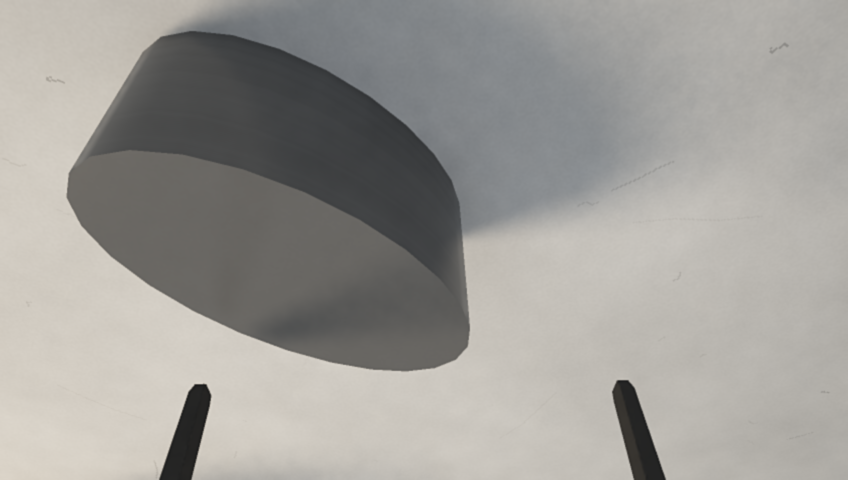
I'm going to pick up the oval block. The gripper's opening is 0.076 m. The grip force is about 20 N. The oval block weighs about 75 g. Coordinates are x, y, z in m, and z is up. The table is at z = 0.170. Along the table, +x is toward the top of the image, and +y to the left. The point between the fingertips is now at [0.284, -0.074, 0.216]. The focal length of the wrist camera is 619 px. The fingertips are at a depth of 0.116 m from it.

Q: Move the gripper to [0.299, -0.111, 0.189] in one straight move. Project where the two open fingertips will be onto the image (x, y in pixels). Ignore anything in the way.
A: [404, 229] and [778, 227]

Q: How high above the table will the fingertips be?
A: 0.019 m

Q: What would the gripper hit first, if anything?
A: The oval block
